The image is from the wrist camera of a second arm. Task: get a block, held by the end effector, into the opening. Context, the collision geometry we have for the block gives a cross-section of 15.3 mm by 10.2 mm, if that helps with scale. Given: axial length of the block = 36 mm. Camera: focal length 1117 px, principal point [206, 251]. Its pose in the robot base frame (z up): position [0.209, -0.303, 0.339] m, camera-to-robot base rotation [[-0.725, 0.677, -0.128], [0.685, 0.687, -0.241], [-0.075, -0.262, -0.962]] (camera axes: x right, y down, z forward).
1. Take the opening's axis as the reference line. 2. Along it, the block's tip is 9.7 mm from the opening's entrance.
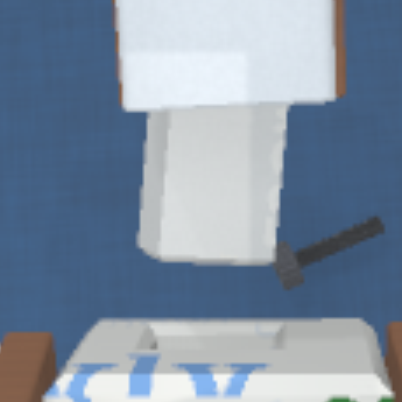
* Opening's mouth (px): [212, 336]
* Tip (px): [204, 259]
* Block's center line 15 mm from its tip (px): [213, 143]
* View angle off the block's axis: 84°
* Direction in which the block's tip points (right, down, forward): [-0.08, 0.99, 0.10]
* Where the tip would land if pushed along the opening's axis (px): [206, 332]
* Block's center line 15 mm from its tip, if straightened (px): [201, 143]
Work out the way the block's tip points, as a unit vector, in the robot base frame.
[0.72, 0.60, -0.35]
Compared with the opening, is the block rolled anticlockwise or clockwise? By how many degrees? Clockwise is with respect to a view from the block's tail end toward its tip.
Anticlockwise, 22°
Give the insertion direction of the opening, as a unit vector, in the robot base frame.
[0.63, 0.65, -0.43]
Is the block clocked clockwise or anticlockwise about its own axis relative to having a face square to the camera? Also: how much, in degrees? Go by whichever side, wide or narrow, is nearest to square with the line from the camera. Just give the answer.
Anticlockwise, 18°
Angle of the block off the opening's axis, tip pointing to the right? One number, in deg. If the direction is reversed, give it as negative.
-6
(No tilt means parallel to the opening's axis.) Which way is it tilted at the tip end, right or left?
left
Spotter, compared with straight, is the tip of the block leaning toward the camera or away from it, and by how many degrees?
Toward the camera, 4°
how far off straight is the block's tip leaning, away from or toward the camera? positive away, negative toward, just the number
-4°
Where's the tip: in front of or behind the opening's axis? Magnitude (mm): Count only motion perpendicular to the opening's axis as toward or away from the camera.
Behind, 2.1 mm
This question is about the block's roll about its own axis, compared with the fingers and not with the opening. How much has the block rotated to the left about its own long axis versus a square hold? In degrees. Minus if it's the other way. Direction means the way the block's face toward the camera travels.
-22
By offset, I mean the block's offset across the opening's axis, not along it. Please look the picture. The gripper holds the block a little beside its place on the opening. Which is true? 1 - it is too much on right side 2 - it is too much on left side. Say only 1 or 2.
2
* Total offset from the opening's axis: 2.3 mm
